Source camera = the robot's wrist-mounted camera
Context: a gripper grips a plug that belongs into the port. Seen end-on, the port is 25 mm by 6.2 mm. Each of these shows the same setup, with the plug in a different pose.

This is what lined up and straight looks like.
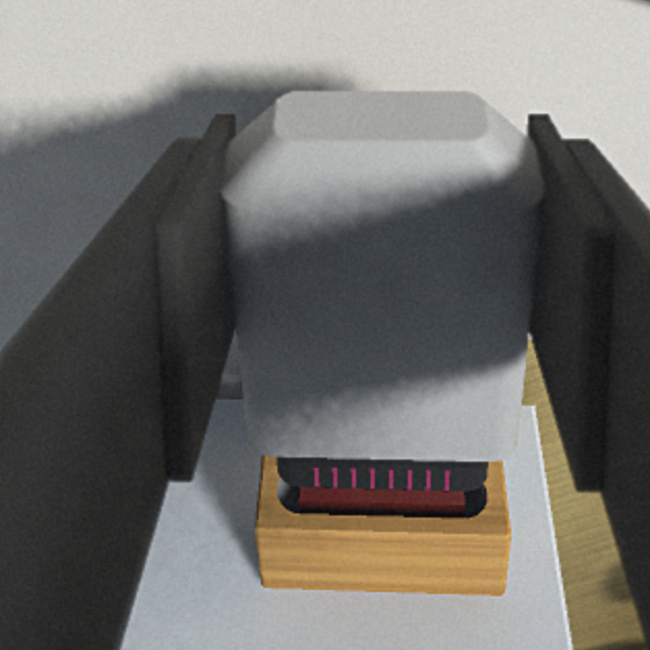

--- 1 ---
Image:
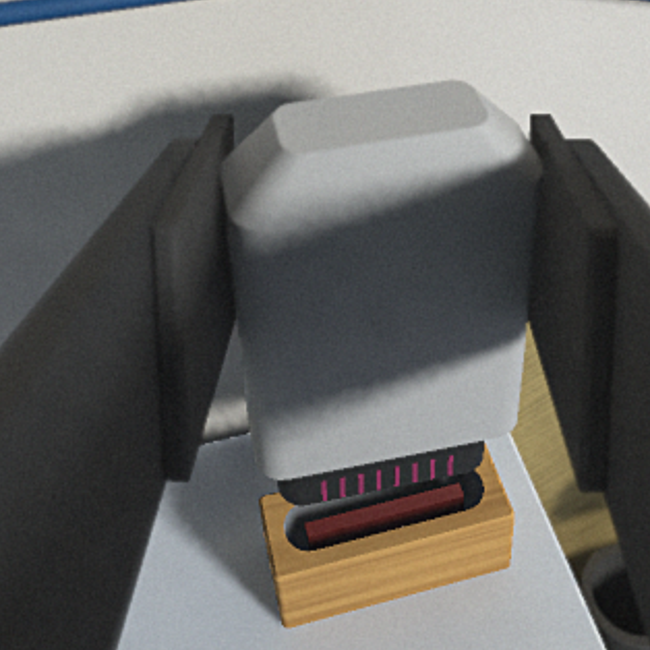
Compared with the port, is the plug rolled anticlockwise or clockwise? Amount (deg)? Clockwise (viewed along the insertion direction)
2 degrees clockwise

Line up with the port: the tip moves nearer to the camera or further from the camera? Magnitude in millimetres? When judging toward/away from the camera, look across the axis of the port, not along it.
0.0 mm

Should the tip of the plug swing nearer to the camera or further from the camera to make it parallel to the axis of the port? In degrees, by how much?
3 degrees further
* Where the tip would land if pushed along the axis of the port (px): [383, 506]

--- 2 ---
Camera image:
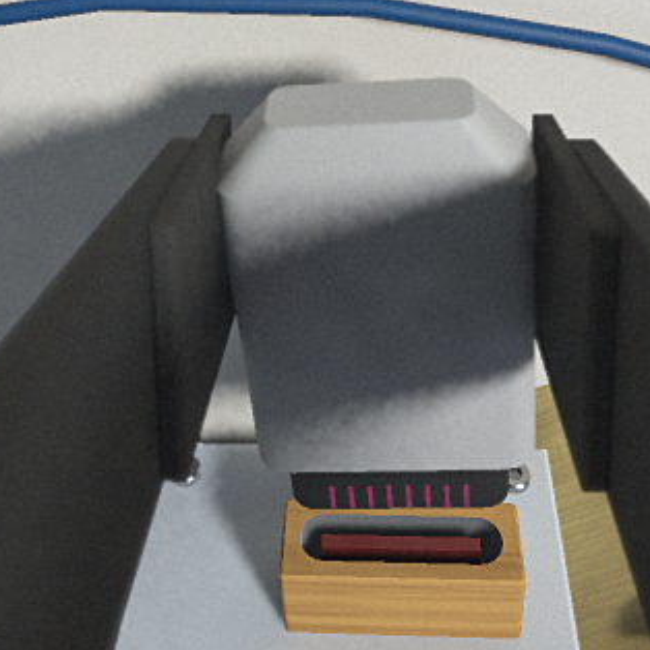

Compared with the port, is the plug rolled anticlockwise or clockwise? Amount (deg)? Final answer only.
0 degrees

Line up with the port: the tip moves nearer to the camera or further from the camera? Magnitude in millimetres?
3.3 mm further

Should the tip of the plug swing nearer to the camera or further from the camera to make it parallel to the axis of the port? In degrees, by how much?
4 degrees further
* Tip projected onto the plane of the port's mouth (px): [400, 564]

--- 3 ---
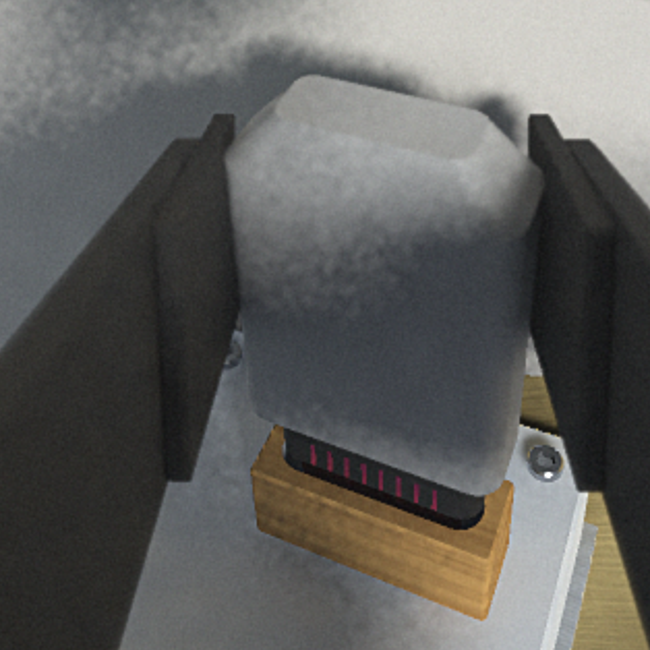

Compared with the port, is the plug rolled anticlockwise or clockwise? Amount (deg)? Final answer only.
0 degrees

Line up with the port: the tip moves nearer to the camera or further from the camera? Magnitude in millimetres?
0.1 mm further

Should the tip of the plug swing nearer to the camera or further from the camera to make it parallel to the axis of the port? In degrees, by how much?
0 degrees
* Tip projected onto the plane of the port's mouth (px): [381, 476]

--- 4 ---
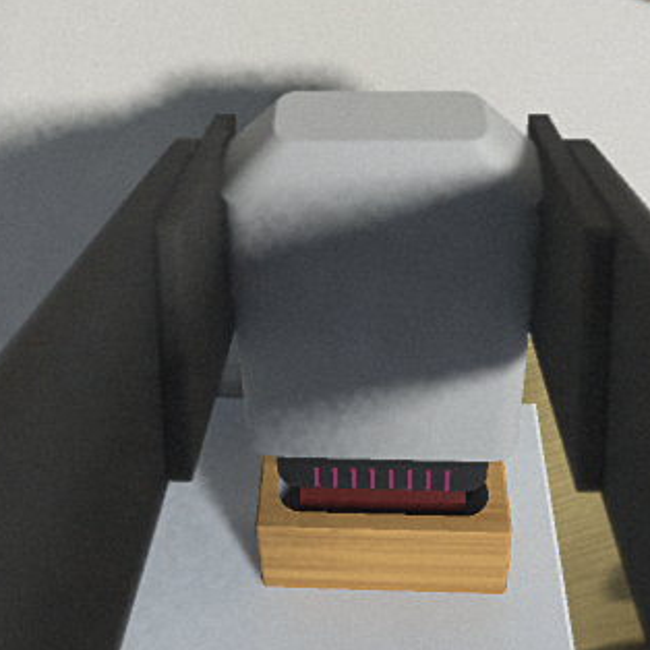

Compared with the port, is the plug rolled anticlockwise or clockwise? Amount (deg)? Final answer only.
0 degrees

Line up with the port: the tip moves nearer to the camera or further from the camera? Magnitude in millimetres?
0.0 mm

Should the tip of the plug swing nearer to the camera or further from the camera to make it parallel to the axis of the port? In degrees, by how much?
0 degrees
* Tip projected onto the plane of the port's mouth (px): [381, 490]

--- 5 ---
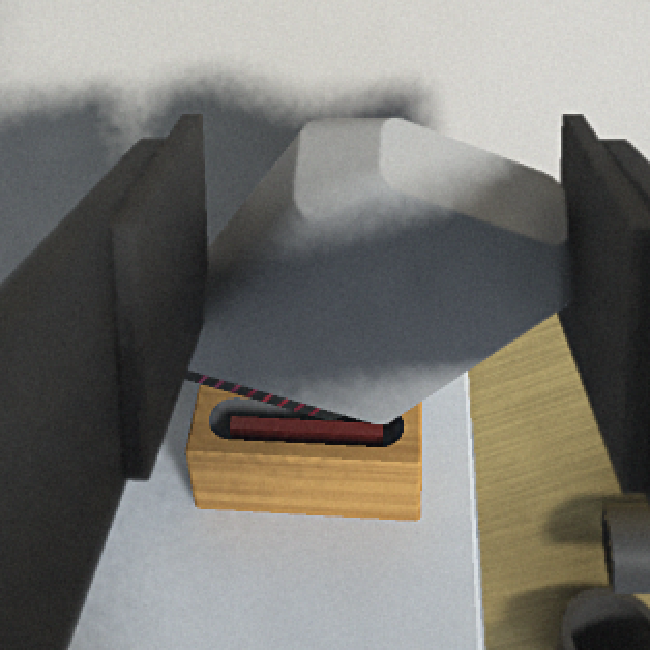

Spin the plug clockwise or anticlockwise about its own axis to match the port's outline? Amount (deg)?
2 degrees clockwise

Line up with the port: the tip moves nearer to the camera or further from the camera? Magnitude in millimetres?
1.0 mm nearer

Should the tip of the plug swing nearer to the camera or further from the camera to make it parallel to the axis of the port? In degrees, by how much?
21 degrees nearer
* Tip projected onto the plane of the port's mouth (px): [261, 420]

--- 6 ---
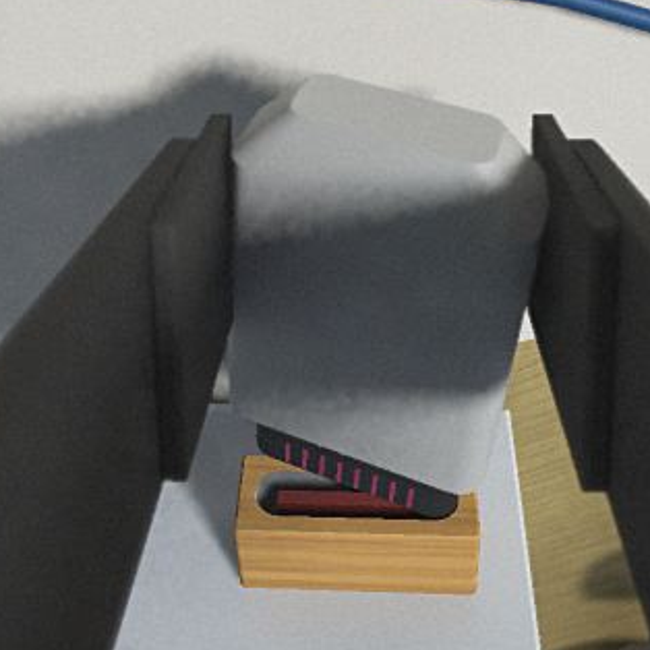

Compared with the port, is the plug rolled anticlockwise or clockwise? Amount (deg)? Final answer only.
18 degrees clockwise

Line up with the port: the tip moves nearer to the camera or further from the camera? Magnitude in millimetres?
2.2 mm further

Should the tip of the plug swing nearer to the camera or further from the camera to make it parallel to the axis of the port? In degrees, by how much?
0 degrees
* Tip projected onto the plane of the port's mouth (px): [355, 511]

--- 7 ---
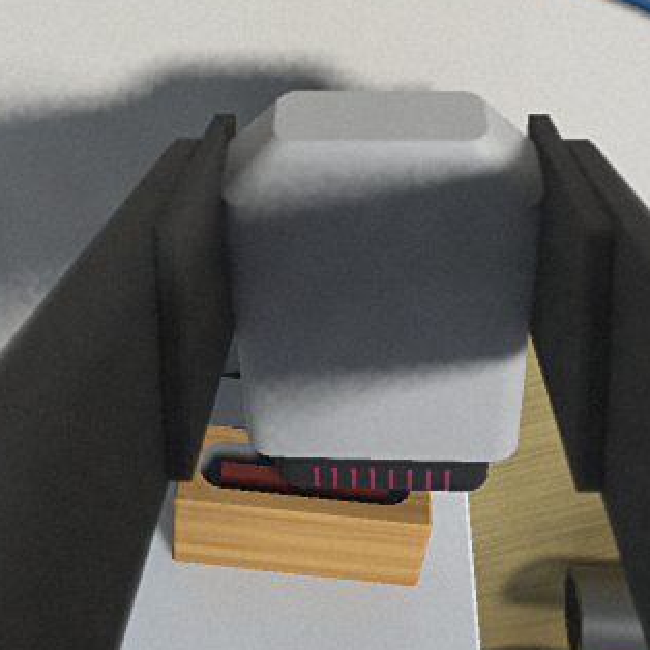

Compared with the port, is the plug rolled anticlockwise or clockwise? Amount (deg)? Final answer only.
0 degrees
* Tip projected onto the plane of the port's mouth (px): [379, 477]
